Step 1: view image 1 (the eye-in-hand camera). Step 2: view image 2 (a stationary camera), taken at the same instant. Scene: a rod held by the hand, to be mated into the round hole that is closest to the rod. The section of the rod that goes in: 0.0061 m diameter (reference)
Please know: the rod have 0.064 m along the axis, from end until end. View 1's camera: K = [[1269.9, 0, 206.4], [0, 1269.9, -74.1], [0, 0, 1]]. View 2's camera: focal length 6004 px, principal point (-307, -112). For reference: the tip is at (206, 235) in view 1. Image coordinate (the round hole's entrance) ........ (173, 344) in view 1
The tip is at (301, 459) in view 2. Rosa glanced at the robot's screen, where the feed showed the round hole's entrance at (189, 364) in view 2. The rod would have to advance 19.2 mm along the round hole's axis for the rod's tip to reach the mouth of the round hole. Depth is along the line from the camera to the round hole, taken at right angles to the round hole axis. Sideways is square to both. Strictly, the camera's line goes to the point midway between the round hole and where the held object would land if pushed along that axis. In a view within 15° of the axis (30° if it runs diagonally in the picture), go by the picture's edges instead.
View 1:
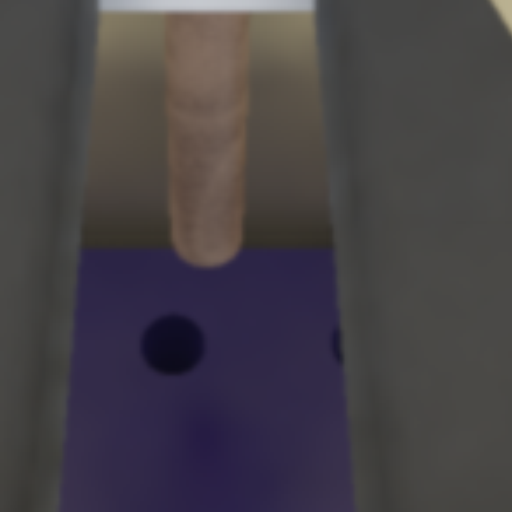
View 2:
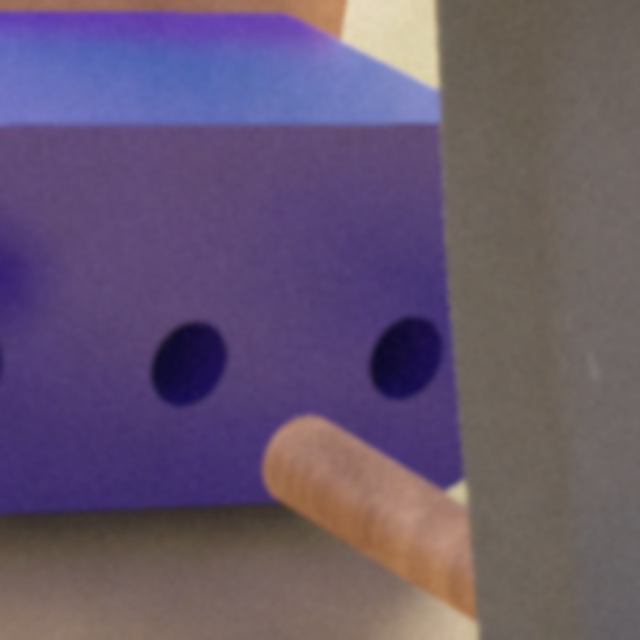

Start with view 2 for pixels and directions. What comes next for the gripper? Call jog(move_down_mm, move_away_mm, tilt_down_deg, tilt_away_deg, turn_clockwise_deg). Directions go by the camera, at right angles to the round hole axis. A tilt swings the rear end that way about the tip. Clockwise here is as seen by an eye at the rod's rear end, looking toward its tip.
jog(-1.5, 2.9, 0, 0, 0)
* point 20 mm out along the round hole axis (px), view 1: (168, 230)
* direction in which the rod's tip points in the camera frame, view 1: [0.00, 0.72, 0.69]
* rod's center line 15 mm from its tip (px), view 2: (429, 538)
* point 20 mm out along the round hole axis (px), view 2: (349, 461)
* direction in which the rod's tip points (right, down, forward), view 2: [-0.47, -0.26, 0.85]
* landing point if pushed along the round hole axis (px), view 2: (149, 365)
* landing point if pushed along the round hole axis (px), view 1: (206, 344)

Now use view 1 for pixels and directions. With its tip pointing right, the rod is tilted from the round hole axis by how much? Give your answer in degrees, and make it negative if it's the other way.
0
